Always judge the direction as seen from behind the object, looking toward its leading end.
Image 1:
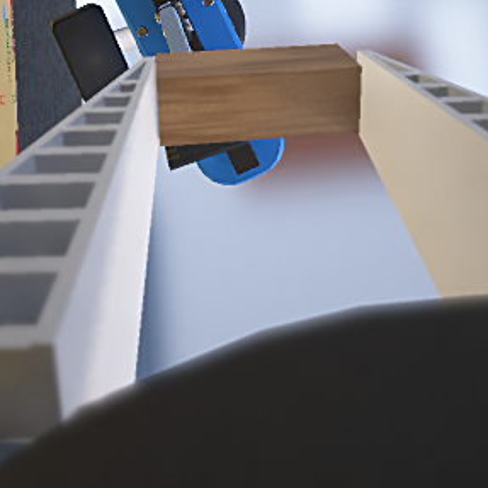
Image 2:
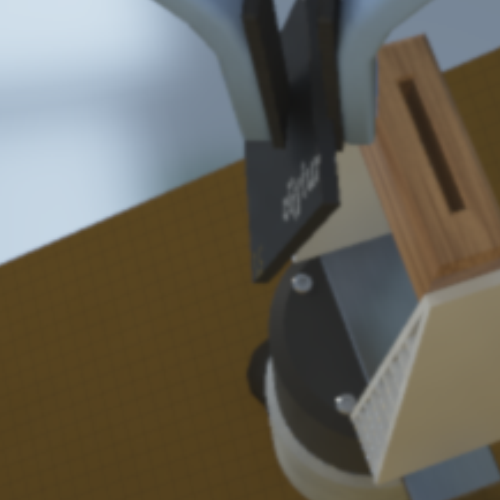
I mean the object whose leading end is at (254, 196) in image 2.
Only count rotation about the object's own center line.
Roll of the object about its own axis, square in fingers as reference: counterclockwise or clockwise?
counterclockwise
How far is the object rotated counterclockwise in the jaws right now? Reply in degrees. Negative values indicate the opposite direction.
9
